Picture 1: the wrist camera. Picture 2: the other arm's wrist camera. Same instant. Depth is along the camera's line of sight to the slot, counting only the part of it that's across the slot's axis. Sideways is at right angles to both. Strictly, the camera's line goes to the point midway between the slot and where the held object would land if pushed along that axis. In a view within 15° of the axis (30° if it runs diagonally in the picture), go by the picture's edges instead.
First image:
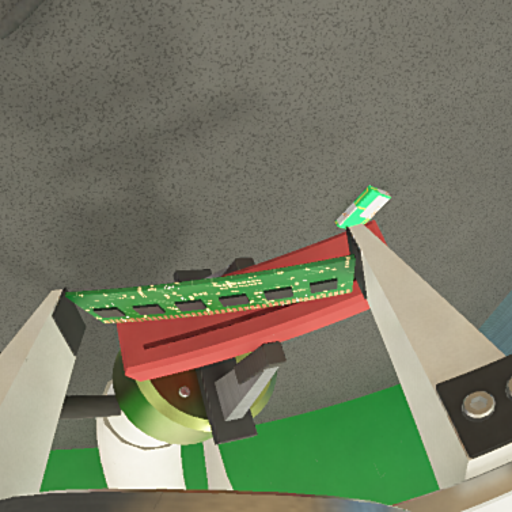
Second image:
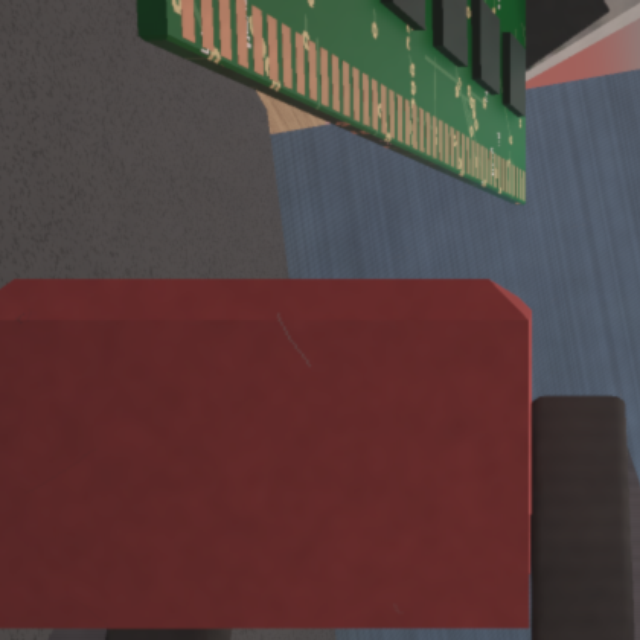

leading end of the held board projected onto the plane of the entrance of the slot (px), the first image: [229, 319]
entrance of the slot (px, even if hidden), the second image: [444, 292]
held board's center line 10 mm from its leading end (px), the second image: [417, 41]
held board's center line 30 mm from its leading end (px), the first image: [202, 282]
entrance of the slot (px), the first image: [257, 313]
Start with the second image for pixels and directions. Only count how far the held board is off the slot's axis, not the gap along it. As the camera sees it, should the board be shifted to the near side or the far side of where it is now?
the far side
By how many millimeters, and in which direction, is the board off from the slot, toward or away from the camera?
10.1 mm toward the camera
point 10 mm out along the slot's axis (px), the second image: [443, 188]
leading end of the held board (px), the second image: [418, 159]
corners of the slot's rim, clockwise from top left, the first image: [146, 343], [367, 270], [369, 275], [147, 349]
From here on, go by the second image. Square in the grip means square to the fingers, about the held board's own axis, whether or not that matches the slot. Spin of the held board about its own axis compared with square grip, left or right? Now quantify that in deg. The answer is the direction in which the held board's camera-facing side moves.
left, 5°
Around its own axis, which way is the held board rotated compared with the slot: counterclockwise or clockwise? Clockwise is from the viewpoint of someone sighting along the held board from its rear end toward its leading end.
clockwise
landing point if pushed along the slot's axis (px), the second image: [420, 290]
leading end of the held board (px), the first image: [223, 310]
